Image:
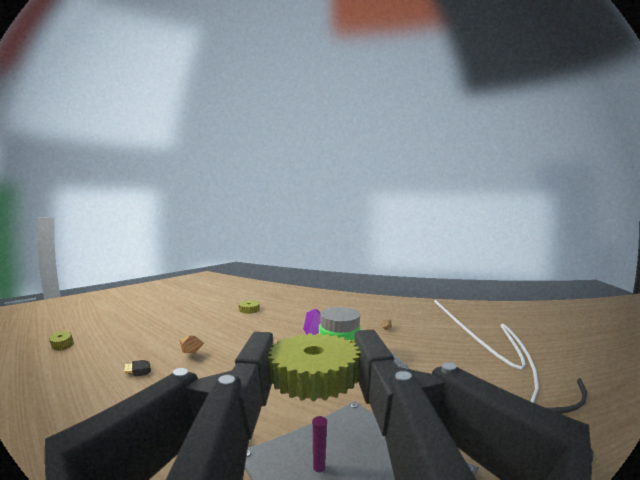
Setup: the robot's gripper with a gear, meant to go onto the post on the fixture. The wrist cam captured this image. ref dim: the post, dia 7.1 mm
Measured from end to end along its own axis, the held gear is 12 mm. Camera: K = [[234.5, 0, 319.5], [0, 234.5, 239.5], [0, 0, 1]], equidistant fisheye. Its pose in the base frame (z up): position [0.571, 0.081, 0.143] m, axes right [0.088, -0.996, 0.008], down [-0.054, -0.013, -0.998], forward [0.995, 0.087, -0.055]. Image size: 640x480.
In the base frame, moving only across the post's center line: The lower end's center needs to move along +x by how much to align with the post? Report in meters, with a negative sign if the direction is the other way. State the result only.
-0.0015
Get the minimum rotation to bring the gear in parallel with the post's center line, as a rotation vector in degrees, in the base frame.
[2, -4, 0]
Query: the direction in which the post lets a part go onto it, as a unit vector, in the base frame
[0.00, 0.00, -1.00]
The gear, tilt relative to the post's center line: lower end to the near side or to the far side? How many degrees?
4° to the near side
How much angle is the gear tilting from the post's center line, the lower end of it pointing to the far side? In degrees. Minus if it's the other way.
-4
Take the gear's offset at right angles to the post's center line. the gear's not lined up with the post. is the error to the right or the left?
to the left
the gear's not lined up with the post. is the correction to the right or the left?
to the right
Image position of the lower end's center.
[314, 375]
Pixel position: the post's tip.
[319, 420]
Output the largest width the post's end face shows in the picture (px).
15
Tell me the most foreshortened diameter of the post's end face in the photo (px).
10
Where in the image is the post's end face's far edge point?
[319, 416]
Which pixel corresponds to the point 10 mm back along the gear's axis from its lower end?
[313, 354]
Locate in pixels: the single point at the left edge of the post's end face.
[312, 420]
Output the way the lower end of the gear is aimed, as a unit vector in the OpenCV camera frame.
[0.02, 1.00, -0.02]
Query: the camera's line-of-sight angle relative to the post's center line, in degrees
43
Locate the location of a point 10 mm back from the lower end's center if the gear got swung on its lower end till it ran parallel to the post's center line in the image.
[314, 355]
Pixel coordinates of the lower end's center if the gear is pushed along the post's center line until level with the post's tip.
[314, 418]
